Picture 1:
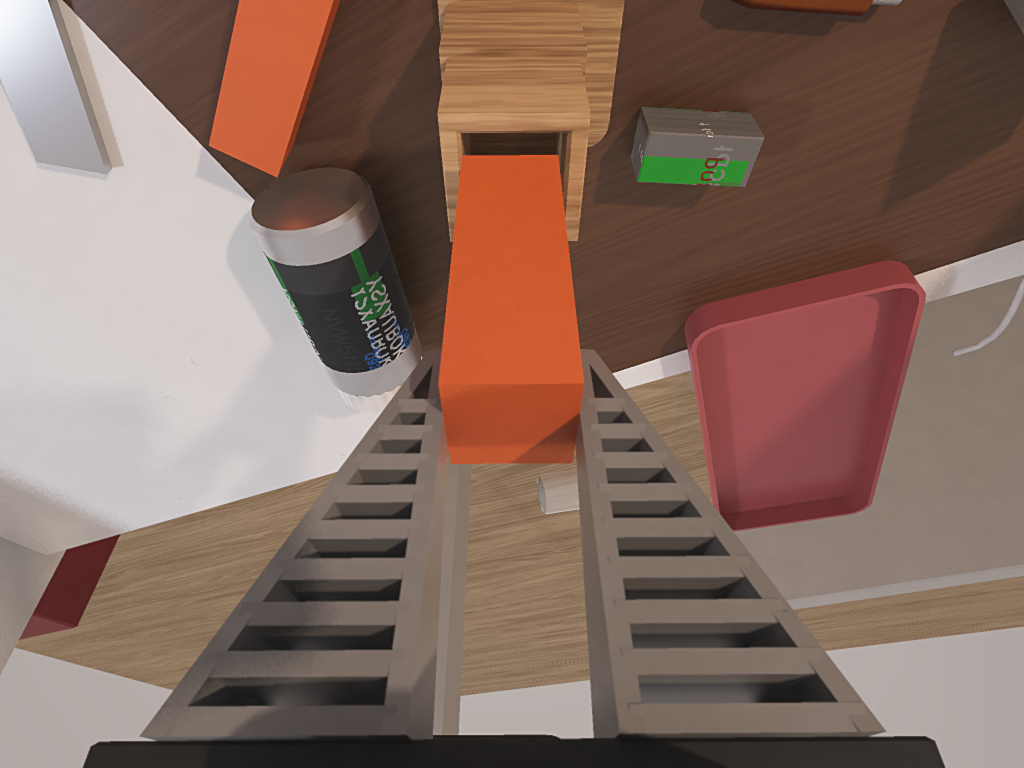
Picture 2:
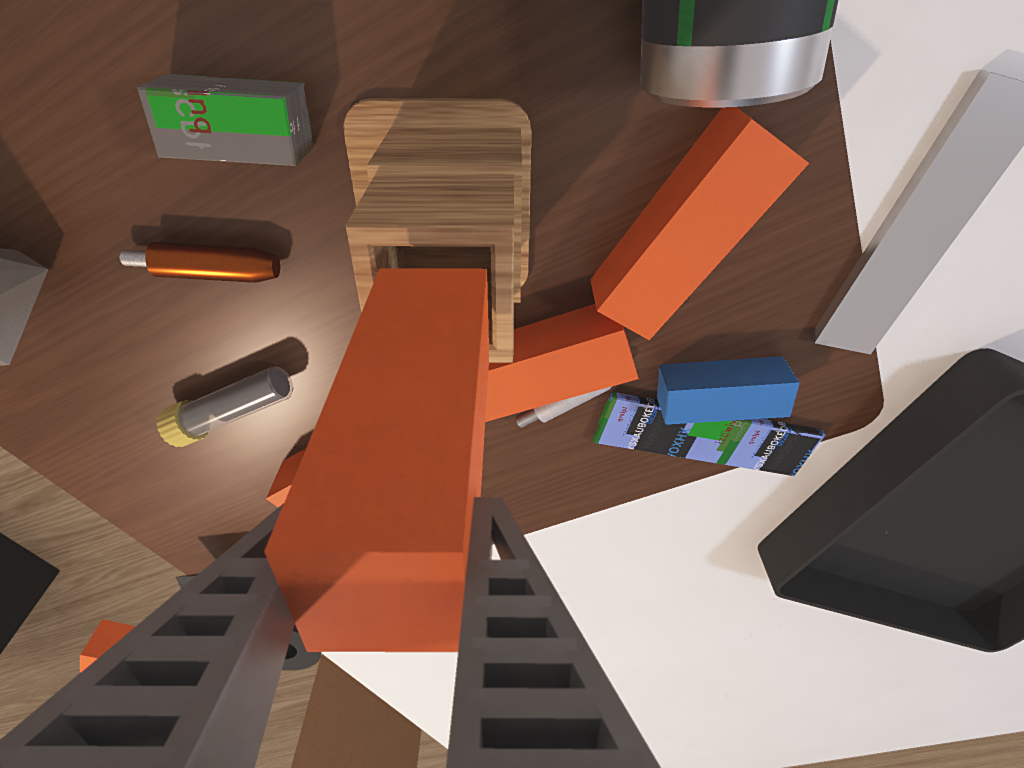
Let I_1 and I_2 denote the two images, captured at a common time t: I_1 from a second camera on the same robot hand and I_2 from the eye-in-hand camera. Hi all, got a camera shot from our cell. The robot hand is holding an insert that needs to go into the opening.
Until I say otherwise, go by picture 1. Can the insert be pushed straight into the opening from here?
Yes. It's lined up and straight, so guide it straight in.
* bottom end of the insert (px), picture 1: (510, 198)
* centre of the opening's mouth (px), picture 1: (514, 183)
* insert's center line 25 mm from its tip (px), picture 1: (510, 261)
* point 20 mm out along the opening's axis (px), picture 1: (514, 230)
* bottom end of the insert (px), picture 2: (437, 314)
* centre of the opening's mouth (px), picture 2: (436, 300)
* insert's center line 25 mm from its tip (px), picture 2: (422, 385)
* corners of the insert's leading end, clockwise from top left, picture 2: (379, 268), (486, 268), (489, 356), (392, 356)
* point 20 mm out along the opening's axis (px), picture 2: (425, 350)
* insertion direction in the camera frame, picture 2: [0.00, -0.61, 0.79]
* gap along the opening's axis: 6 mm
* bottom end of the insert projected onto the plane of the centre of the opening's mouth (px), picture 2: (440, 300)
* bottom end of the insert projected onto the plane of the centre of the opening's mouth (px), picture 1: (510, 184)
